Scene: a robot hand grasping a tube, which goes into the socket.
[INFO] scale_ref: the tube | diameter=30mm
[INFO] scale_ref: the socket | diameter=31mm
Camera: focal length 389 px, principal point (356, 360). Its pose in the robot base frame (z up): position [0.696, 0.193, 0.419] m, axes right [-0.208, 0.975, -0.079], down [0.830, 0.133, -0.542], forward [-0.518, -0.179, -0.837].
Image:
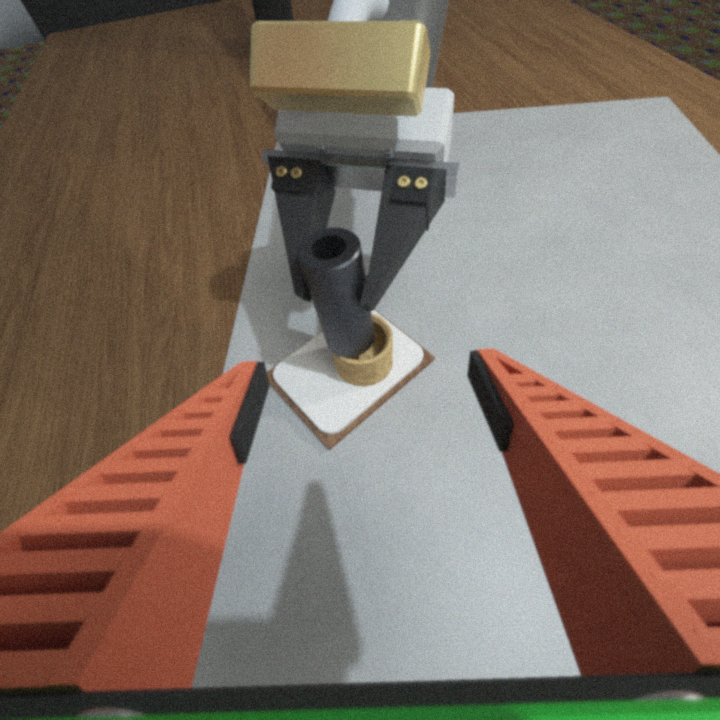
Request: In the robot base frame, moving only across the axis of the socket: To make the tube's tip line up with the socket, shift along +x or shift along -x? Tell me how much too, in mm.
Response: 1.9 mm -x

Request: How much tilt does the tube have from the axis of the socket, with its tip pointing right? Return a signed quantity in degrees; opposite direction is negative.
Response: +3

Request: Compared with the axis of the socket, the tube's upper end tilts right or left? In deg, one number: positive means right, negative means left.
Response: -3

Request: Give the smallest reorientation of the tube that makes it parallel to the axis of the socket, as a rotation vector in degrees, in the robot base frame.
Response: [-3, 0, 0]

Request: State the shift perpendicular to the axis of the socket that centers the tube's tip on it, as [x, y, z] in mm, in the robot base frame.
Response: [-1.9, 6.2, 0.0]

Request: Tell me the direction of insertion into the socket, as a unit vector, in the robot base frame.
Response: [0.00, 0.00, -1.00]
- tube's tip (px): (350, 337)
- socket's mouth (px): (361, 337)
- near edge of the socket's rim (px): (364, 357)
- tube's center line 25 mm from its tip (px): (343, 310)
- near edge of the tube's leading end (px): (352, 357)
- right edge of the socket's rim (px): (386, 333)
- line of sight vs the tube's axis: 38°
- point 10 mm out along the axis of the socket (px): (359, 327)
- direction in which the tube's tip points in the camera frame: [0.13, 0.55, 0.83]
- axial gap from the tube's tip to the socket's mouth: 1.2 mm
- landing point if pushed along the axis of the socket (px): (350, 338)
